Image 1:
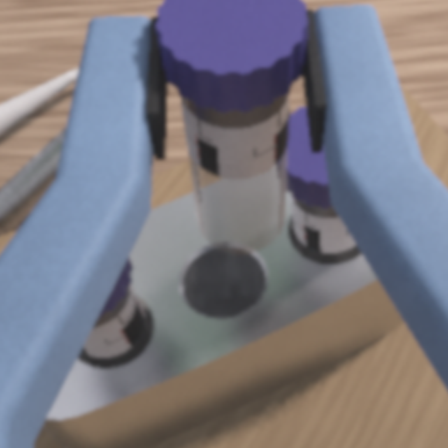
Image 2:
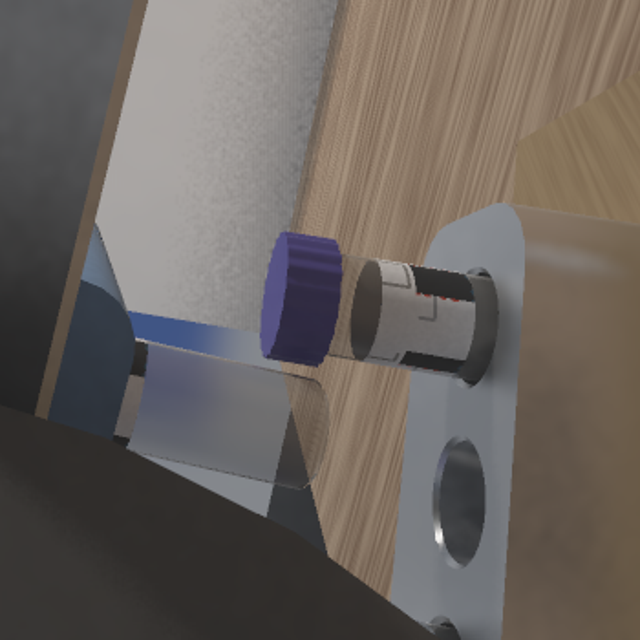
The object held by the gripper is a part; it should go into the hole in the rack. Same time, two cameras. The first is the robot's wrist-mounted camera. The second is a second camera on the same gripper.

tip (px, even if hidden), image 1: (241, 218)
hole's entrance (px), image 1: (223, 279)
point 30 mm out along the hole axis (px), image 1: (203, 206)
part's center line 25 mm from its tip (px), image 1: (237, 149)
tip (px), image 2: (310, 434)
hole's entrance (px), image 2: (457, 500)
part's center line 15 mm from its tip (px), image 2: (219, 413)
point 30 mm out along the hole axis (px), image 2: (268, 466)
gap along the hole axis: 24.6 mm
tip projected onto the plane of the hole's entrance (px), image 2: (467, 462)
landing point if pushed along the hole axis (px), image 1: (253, 276)

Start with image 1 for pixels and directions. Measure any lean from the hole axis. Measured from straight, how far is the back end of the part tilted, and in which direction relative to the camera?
5°, toward the camera

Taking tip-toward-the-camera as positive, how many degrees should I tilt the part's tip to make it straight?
5 degrees

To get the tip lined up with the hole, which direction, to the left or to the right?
left
